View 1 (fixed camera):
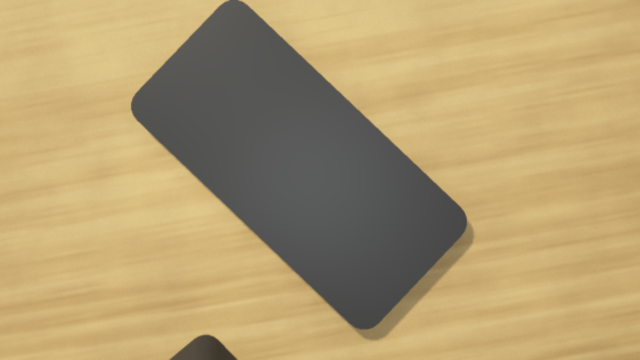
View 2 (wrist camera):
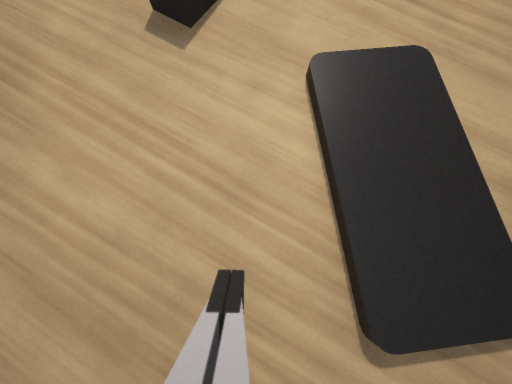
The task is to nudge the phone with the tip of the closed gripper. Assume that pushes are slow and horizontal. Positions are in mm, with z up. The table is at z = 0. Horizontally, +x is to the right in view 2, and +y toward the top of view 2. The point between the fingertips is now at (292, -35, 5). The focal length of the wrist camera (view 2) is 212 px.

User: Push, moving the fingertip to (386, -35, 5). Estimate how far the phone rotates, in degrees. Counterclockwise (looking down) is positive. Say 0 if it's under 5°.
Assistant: 21
